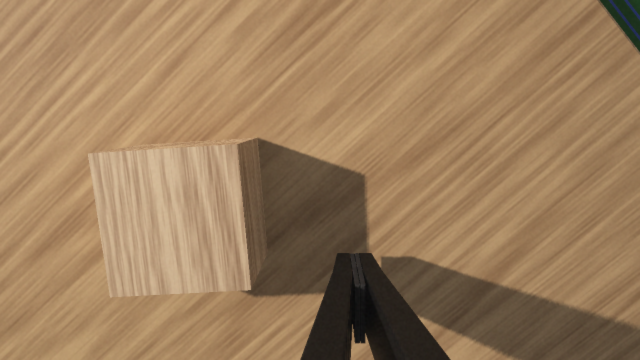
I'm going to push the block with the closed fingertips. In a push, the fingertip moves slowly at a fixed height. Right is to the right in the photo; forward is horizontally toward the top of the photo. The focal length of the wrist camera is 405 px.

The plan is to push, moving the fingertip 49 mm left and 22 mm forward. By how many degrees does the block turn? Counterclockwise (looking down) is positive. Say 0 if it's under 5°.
0

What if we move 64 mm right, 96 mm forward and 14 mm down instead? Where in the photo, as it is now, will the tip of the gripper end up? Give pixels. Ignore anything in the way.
(515, 37)

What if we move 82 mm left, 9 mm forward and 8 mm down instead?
(160, 248)
